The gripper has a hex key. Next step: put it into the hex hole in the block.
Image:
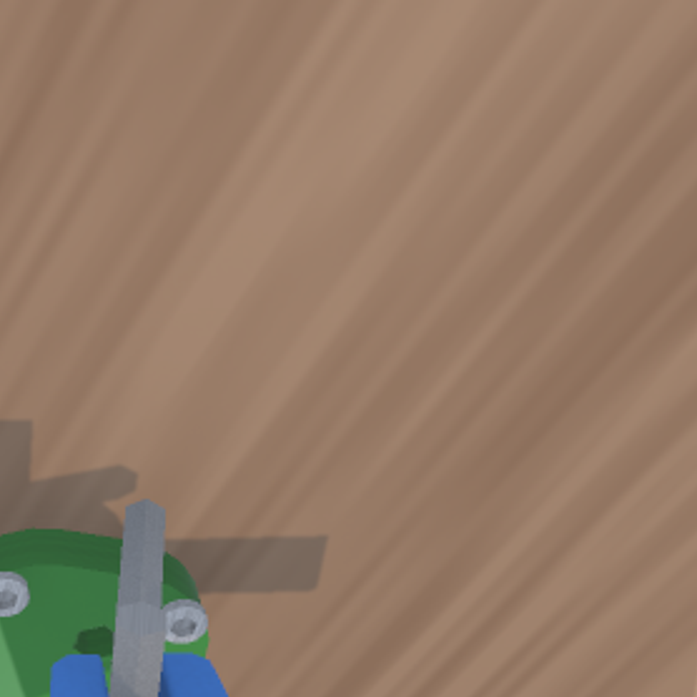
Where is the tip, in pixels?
[144, 515]

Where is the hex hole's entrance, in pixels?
[97, 645]

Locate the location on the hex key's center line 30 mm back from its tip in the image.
[133, 676]

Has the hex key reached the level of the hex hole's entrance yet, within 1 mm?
yes

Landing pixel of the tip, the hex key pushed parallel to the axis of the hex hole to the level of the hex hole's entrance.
[144, 512]

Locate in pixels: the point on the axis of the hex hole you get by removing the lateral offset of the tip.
[98, 648]

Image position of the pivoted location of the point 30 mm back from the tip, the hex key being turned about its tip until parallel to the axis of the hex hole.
[187, 683]

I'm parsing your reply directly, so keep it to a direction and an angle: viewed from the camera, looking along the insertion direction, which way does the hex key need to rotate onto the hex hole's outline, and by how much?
clockwise 13°

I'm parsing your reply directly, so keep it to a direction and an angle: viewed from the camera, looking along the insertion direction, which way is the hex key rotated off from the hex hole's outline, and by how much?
counterclockwise 13°

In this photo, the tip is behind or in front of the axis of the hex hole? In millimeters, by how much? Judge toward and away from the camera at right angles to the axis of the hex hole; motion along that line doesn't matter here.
in front, 20 mm

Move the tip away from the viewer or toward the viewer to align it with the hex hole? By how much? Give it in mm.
away, 20 mm

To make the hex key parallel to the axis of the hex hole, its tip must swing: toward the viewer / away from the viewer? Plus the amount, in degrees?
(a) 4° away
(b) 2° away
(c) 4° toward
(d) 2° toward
c

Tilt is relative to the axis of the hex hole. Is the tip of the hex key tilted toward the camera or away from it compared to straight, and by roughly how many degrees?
Away from the camera, 4°

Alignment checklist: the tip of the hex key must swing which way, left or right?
left

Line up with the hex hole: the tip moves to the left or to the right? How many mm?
left, 9 mm
